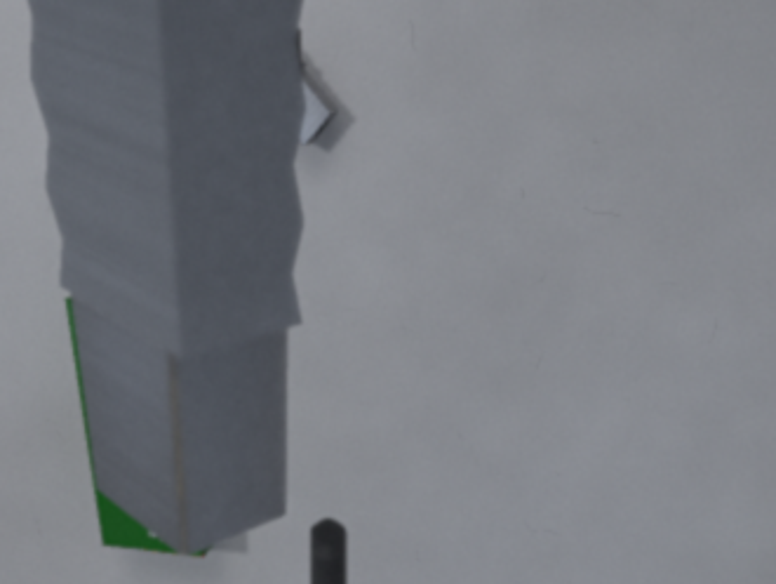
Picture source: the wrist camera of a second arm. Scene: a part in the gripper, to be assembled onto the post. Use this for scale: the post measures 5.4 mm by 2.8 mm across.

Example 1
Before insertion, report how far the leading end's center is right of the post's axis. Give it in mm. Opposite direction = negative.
-10.3
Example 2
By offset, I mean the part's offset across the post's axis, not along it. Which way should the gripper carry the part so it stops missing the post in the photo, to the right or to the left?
It should carry it to the right.
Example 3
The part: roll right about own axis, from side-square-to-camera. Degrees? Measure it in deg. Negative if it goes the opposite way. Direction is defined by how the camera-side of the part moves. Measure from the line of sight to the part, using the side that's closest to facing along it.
33
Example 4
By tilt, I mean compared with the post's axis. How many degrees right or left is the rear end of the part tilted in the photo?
3° right.
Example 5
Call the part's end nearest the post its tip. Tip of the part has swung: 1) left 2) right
1
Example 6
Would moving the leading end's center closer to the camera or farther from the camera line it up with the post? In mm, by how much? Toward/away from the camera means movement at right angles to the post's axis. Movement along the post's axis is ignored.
closer, 1.1 mm
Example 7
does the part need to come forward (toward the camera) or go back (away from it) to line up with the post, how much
forward, 1.1 mm
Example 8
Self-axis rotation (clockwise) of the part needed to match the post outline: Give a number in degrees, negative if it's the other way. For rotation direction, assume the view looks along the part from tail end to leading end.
40
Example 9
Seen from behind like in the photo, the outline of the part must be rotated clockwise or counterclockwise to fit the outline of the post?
clockwise
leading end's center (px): [190, 502]
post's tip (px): [328, 531]
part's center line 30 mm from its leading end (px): [159, 27]
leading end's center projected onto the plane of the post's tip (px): [193, 531]
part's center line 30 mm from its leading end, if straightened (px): [135, 26]
